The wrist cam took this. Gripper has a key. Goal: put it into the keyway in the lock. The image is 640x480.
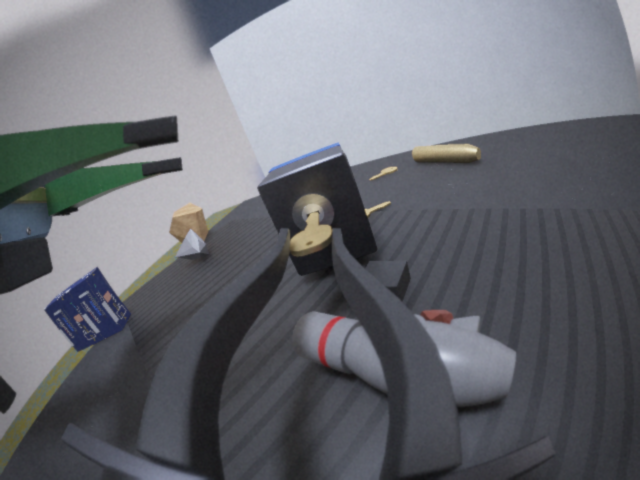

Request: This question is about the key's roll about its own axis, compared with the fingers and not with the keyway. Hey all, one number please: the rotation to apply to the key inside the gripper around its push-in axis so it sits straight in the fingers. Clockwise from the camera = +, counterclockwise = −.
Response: 21°
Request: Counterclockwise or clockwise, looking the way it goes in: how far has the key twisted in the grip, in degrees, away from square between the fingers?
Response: counterclockwise, 21 degrees
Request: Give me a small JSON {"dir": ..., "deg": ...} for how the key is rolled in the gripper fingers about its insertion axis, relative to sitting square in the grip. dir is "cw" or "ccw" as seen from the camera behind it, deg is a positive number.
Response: {"dir": "ccw", "deg": 21}
